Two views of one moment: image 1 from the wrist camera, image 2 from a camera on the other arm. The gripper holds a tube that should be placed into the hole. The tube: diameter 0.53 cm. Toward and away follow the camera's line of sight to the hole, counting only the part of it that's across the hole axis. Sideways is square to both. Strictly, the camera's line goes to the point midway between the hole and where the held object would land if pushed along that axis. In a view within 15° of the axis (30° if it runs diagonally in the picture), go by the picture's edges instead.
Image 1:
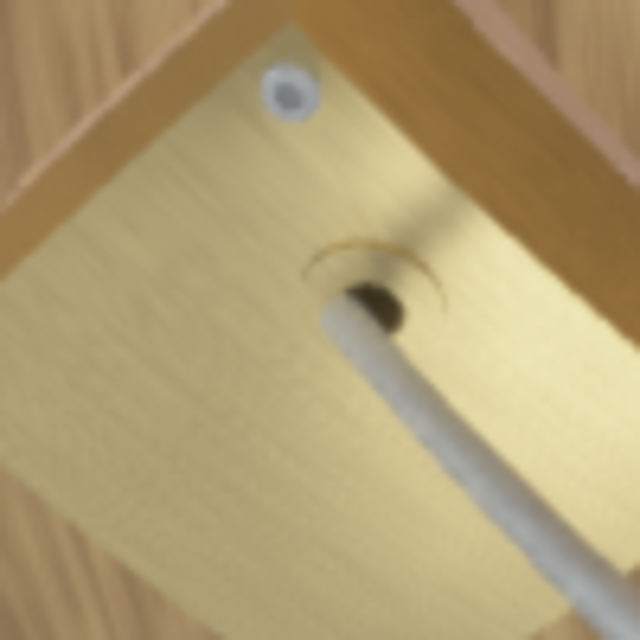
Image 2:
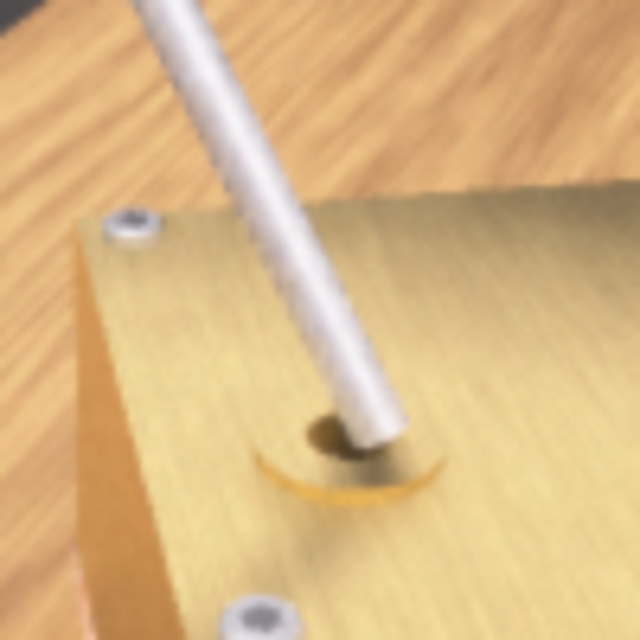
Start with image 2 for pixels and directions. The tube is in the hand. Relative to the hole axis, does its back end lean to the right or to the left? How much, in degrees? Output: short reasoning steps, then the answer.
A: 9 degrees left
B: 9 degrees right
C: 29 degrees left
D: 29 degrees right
Tip at (382, 432)
30 mm back along its center line: (228, 128)
If it were straight, that would be at (401, 118)
The difference has a component of 174.5 px to the left
At about 11.93 px/mm, that's 174.5 / 11.93 = 14.6 mm
Its back end leans asin(14.6 / 30) = 29° that way, so its tip points to the right
=> C

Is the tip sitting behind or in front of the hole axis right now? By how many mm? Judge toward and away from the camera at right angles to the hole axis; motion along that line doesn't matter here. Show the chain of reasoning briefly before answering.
Image 2: tip at (382, 432), hole at (349, 435)
Image 1: tip at (341, 316), hole at (371, 311)
Let g be the gap along the axis, d the offset away from image 2's camera, and s the offset to the right in image 2
s ≈ 2.9 mm
In image 2 it looks 0.4 mm out along the axis: 0.84 g + 0.54 d = 0.4
In image 1 it looks -3.2 mm across the axis (right is positive): 0.65 d - 0.76 s = -3.2
Solving: g = 1.5 mm, d = -1.5 mm
=> 1.5 mm in front

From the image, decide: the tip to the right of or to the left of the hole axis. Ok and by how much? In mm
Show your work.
Tip at (382, 432), hole at (349, 435)
Gap along the axis ≈ 1.6 mm
Pushed straight in, it lands at (381, 447)
Its miss has a component of 32.7 px to the right
Scale that way ≈ 11.36 px/mm
Offset = 32.7 / 11.36 = 2.9 mm
=> 2.9 mm right

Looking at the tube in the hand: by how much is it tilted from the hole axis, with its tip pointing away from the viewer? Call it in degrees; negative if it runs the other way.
-14
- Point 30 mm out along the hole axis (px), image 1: (341, 484)
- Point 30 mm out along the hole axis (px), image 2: (365, 126)
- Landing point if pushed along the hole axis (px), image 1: (343, 308)

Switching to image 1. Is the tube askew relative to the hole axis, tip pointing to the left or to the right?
Left

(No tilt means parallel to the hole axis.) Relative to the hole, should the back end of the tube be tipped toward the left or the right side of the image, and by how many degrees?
Toward the left side, 30 degrees
